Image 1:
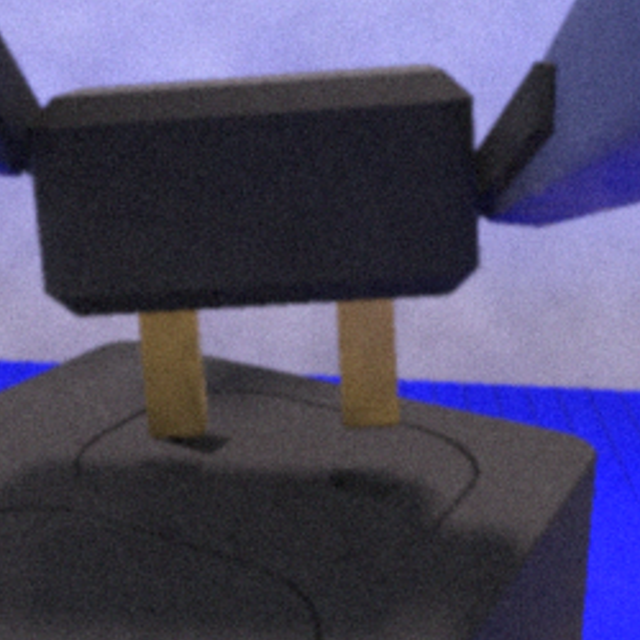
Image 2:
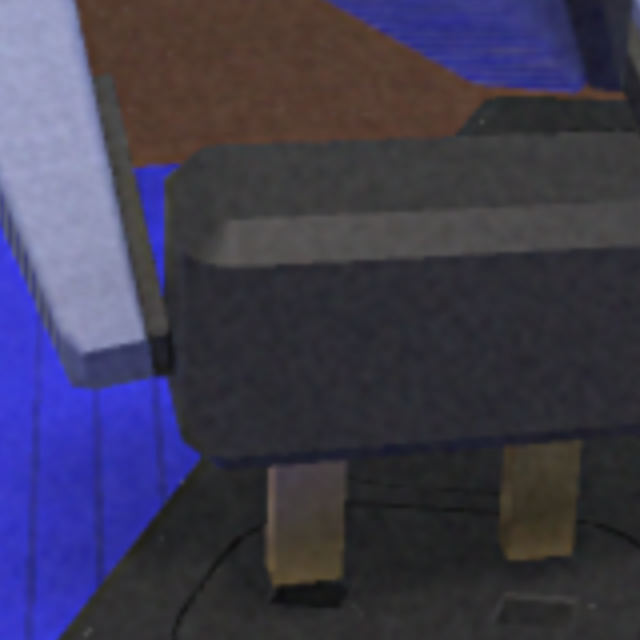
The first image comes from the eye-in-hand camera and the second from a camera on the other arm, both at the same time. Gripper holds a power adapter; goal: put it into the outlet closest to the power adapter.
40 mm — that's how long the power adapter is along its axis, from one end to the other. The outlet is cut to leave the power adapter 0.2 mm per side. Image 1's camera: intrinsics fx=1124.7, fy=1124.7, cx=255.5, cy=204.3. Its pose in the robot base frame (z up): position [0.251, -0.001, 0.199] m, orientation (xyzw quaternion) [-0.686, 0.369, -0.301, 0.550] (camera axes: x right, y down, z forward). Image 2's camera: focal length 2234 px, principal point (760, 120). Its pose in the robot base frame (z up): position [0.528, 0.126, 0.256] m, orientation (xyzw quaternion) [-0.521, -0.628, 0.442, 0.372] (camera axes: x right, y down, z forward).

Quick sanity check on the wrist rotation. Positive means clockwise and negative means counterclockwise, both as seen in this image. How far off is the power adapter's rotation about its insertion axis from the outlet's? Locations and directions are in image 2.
-28°

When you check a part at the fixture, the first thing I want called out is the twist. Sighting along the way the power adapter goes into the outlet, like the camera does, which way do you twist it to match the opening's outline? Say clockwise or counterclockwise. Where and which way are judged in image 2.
clockwise

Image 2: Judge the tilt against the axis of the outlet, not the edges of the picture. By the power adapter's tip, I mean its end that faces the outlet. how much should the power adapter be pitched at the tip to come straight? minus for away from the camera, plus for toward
+2°

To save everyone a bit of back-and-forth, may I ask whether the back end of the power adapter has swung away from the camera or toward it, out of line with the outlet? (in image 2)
Toward

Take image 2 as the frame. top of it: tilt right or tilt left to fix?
left

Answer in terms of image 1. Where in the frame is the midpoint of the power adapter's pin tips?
(274, 428)

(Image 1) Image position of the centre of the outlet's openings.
(275, 460)

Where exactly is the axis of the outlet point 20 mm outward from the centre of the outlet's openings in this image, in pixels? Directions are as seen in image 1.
(277, 293)

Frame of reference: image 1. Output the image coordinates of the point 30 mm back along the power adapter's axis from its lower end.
(255, 168)

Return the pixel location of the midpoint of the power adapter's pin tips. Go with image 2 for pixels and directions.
(421, 562)

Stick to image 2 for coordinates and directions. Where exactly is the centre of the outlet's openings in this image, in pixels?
(421, 600)

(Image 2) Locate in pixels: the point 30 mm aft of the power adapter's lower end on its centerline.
(437, 273)

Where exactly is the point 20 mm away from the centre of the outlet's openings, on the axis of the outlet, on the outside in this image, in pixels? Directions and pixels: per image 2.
(412, 410)

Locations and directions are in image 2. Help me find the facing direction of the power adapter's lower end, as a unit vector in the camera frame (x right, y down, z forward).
[-0.10, 0.93, 0.35]

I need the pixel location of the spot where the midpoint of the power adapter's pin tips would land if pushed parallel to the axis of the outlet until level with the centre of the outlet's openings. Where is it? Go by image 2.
(423, 599)

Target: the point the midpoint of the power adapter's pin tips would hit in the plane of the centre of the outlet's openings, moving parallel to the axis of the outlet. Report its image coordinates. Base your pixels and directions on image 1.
(274, 460)

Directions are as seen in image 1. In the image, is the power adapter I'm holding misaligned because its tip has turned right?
Yes

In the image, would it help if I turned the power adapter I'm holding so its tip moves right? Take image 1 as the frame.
No
